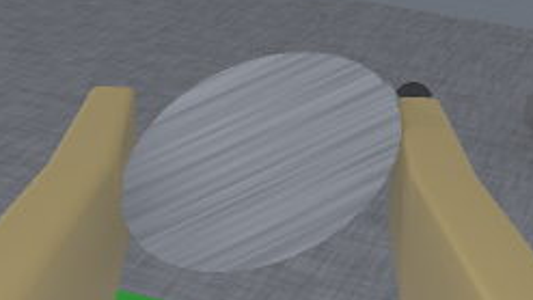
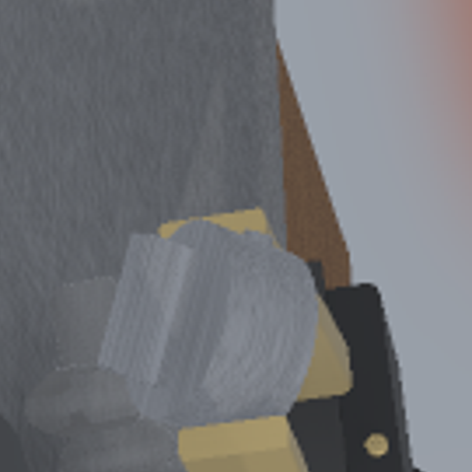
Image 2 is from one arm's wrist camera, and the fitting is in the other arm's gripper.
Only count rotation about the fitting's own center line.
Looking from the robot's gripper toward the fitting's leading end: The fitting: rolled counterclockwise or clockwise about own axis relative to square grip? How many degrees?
Counterclockwise, 26°
